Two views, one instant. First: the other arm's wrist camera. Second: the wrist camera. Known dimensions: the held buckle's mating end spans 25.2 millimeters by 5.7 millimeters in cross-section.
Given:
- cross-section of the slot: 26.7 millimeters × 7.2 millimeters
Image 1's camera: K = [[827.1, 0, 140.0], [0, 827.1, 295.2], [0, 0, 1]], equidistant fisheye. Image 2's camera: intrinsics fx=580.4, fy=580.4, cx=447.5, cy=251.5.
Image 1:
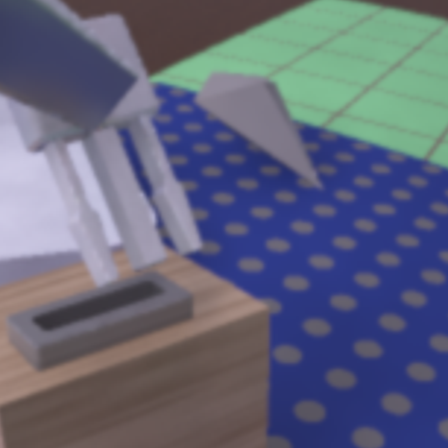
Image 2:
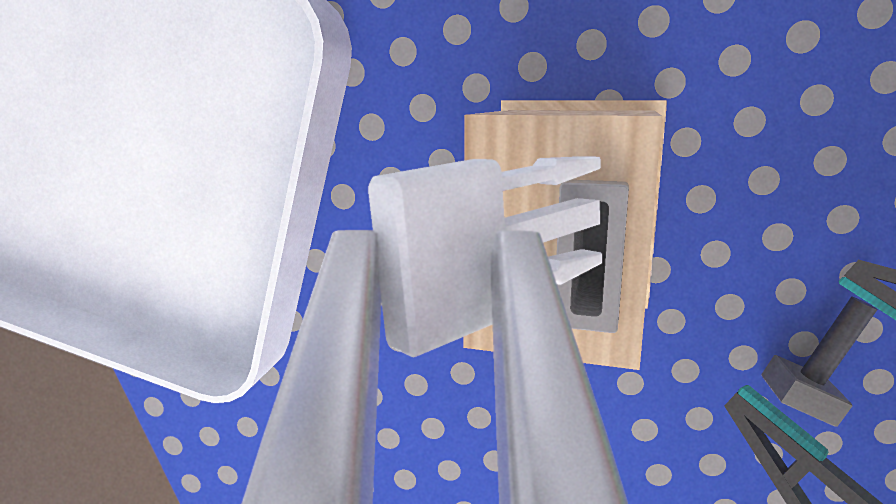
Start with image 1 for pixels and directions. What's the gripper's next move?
Tilt the held buckle's rear end 18° right and 28° toward the camera, pivoting on its leading end. Turn it 4° clockwise, as seen from its rear end. Shift the held buckle 10.5 mm left and 5.9 mm toward the camera. Then slide it straight in.
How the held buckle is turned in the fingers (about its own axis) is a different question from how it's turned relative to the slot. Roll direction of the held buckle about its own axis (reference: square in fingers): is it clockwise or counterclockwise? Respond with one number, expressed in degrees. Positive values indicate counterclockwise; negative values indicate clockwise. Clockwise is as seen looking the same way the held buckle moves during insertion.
8
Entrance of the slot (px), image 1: (99, 304)
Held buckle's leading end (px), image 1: (151, 266)
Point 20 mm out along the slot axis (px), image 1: (91, 206)
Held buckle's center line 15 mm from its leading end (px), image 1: (122, 195)
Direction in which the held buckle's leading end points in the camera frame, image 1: [0.37, 0.93, -0.01]
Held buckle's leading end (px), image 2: (589, 210)
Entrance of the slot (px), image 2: (589, 259)
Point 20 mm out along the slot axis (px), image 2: (581, 286)
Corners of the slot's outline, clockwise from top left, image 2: (575, 200), (609, 201), (601, 317), (569, 314)
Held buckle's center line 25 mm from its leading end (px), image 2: (507, 234)
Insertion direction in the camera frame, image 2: [0.30, -0.25, 0.92]
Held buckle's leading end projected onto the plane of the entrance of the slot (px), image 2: (591, 206)
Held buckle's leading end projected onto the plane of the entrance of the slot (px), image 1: (152, 287)
